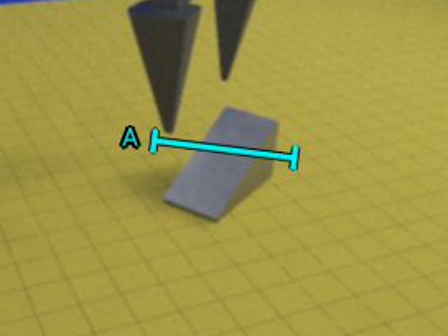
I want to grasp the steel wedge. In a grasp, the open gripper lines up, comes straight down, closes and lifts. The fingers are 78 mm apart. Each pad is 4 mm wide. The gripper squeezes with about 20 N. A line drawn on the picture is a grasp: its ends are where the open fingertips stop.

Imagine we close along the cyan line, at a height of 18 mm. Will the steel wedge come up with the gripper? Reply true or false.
true
